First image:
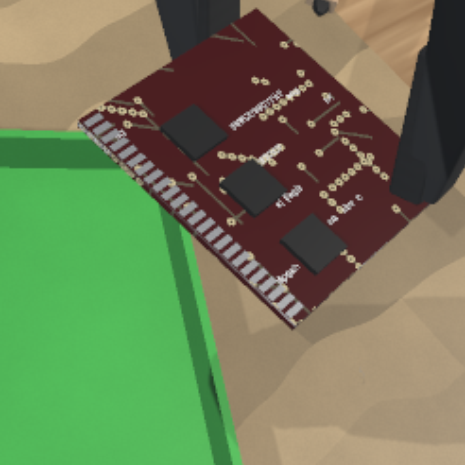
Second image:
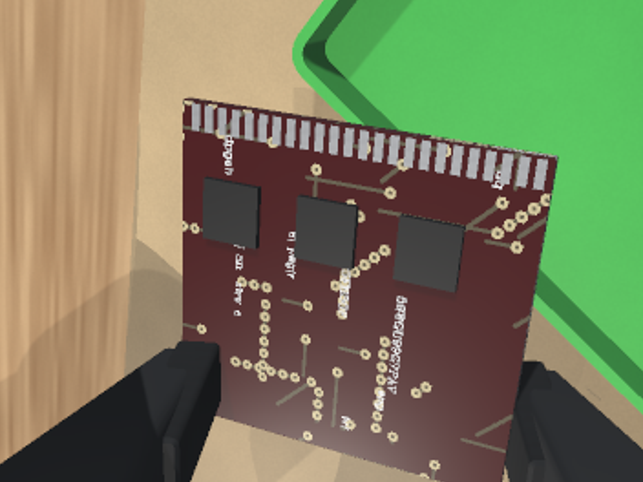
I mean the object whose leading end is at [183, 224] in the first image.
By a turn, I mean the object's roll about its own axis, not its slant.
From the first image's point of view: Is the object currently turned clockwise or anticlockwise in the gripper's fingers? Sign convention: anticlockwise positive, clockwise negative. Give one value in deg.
-20

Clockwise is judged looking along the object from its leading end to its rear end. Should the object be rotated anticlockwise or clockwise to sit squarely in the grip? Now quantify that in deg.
Anticlockwise, 20°

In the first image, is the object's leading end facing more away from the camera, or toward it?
Toward
